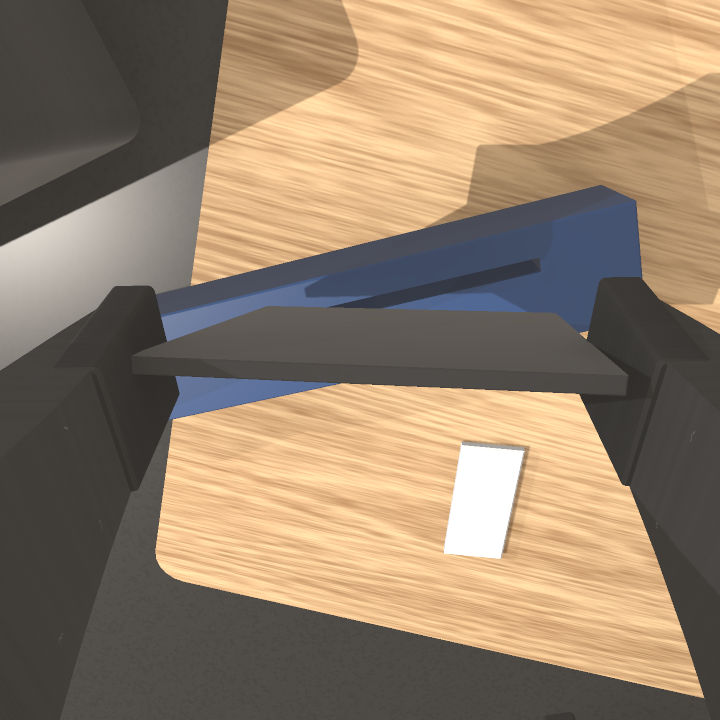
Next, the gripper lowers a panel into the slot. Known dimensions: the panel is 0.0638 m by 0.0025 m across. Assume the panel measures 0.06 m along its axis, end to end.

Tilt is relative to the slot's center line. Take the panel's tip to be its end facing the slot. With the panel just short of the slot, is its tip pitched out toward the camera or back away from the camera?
Back away from the camera
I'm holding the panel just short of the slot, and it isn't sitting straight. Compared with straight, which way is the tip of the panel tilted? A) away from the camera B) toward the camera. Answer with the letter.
A
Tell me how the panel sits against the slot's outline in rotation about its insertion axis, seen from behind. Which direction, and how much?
Clockwise, 14 degrees
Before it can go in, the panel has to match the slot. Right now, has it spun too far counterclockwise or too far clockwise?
clockwise
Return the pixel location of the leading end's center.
x=405, y=314
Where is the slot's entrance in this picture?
x=405, y=296
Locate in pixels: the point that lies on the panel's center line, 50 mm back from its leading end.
x=372, y=359
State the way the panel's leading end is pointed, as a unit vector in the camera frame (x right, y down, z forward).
[0.16, -0.20, 0.97]
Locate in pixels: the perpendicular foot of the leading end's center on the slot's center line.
x=405, y=314
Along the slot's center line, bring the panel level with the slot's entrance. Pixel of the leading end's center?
x=405, y=296
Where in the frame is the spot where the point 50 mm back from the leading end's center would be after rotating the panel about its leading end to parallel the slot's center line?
x=410, y=429
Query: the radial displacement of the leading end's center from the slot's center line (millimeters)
0 mm
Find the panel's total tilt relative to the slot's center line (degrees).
14 deg
